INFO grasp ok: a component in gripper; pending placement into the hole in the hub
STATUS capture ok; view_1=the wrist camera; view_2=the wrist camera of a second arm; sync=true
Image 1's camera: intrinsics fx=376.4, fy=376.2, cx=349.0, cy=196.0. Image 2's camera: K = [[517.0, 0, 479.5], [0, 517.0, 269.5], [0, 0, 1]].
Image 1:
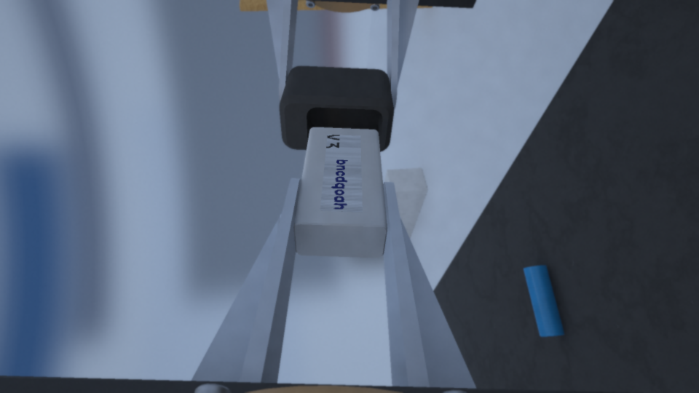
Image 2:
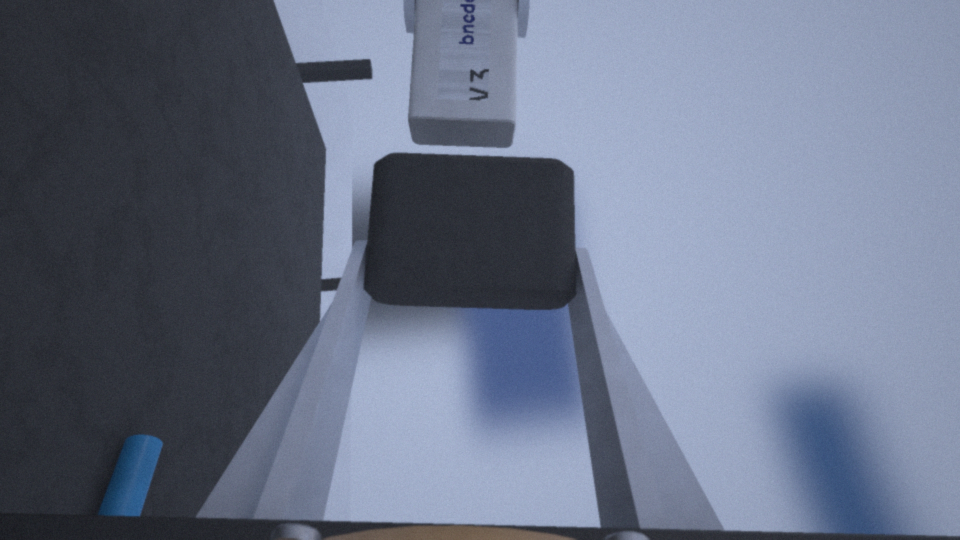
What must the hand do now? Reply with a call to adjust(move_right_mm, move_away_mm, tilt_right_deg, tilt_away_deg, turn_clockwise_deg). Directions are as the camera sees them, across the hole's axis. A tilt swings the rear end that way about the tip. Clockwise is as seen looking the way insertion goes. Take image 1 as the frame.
adjust(0.0, 0.0, 0, 0, 0)
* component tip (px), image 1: (343, 143)
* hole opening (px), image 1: (344, 128)
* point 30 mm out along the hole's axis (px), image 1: (342, 176)
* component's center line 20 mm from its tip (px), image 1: (342, 176)
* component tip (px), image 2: (462, 134)
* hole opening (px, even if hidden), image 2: (460, 174)
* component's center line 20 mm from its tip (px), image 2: (465, 61)
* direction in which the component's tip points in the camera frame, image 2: [-0.03, 0.97, -0.24]
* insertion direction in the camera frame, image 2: [-0.03, 0.97, -0.24]
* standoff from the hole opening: 10.4 mm
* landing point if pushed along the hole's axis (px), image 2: (460, 174)
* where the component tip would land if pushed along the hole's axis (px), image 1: (344, 128)
